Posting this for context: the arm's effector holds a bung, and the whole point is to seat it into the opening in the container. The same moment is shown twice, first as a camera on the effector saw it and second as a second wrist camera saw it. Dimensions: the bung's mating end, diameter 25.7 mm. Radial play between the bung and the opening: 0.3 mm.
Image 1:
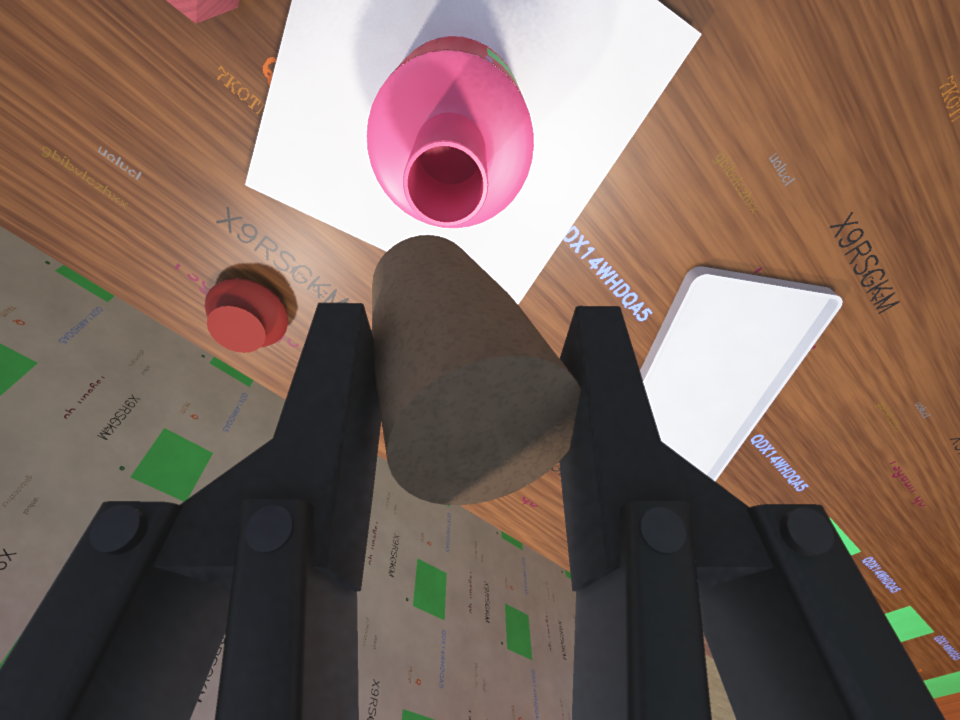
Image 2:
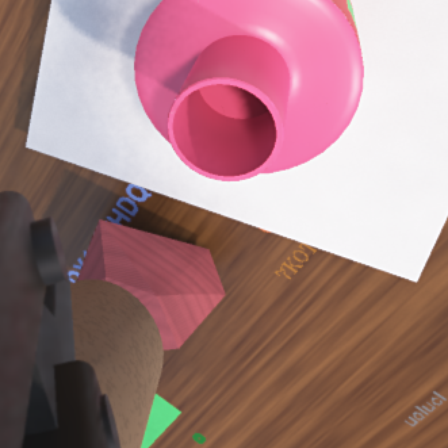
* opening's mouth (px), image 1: (445, 185)
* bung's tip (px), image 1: (424, 283)
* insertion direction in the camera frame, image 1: [-0.01, -0.61, 0.79]
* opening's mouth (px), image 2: (223, 131)
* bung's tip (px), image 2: (100, 342)
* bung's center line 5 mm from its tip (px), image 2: (89, 355)
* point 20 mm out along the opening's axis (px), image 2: (212, 162)
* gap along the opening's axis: 86 mm
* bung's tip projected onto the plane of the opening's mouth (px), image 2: (190, 136)
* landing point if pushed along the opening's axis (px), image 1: (444, 159)
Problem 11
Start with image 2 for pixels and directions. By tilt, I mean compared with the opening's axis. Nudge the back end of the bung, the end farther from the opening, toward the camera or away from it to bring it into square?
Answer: Away from it
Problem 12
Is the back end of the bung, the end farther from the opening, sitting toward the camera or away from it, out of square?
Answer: Toward the camera
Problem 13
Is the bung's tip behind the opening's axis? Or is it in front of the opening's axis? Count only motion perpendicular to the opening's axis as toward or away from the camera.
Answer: behind
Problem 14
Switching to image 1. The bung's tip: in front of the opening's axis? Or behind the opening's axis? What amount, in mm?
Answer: 9 mm in front
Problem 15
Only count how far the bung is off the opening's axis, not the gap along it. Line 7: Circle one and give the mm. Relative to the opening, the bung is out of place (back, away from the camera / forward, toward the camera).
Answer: Forward, toward the camera, 9 mm
